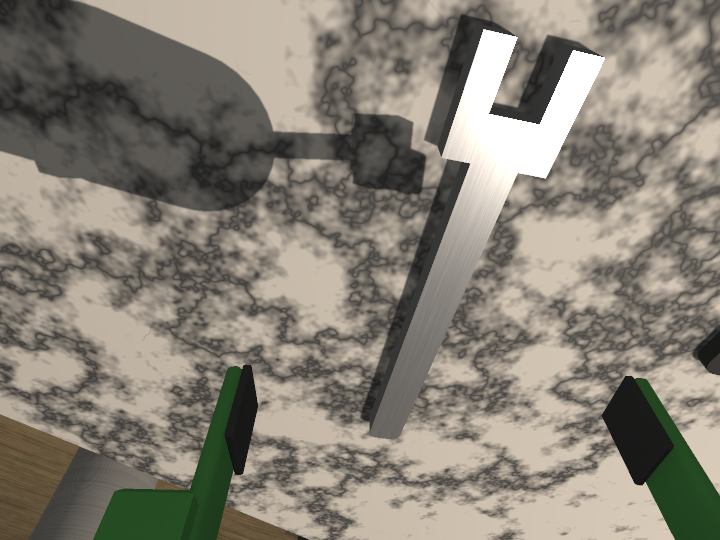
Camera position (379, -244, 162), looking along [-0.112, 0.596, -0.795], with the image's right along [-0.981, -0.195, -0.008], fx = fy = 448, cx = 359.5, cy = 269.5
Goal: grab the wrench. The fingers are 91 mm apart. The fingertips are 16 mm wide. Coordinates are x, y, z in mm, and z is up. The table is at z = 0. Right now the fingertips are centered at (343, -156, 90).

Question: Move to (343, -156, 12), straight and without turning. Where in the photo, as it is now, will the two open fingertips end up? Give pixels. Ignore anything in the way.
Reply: (293, 224) and (525, 231)

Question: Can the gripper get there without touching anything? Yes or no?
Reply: Yes
